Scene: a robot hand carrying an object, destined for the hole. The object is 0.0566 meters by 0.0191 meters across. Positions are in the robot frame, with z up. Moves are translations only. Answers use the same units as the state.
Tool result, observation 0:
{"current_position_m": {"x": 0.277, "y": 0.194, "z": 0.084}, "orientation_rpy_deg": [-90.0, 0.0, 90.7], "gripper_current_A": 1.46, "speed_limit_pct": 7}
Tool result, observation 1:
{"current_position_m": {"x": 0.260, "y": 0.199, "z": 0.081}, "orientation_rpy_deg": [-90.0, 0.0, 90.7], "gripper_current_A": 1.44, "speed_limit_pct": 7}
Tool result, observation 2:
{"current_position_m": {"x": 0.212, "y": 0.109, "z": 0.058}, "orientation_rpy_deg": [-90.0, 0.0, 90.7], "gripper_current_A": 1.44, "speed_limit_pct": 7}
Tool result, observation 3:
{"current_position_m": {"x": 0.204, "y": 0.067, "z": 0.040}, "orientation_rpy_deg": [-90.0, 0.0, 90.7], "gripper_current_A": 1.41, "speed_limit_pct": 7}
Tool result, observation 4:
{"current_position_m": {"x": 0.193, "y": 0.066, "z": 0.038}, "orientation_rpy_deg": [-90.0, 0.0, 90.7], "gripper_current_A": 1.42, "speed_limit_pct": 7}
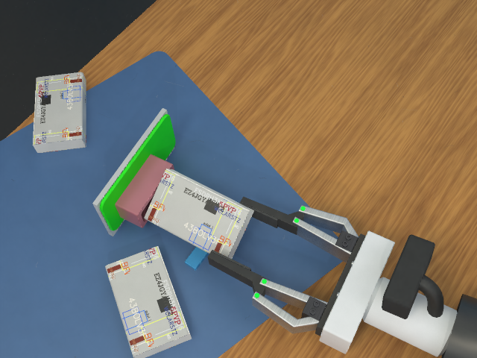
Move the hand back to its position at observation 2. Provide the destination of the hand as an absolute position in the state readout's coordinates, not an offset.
{"x": 0.212, "y": 0.109, "z": 0.058}
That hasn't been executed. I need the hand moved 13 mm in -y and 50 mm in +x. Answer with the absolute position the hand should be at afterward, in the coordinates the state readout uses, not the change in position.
{"x": 0.243, "y": 0.053, "z": 0.038}
